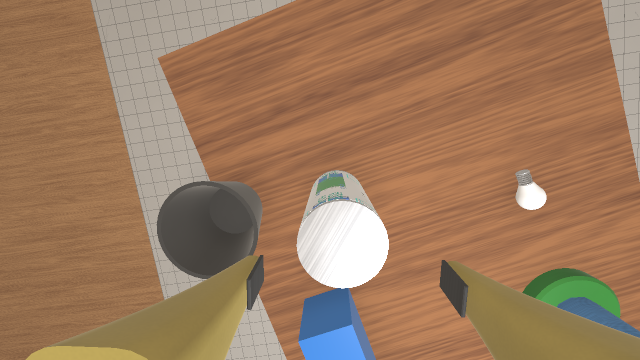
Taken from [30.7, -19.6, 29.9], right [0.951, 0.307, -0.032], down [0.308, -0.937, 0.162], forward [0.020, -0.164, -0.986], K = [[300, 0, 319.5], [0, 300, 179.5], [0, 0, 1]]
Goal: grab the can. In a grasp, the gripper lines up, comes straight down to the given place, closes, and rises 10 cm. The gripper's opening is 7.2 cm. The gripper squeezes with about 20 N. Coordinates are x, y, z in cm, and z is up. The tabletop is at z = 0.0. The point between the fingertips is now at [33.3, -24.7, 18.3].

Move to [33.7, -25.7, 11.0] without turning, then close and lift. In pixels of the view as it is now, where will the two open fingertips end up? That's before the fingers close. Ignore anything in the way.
[289, 232] and [399, 235]

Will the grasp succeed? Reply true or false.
true

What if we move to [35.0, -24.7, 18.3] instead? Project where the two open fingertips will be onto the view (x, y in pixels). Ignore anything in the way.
[301, 279] and [478, 285]

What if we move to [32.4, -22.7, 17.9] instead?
[258, 213] and [432, 217]
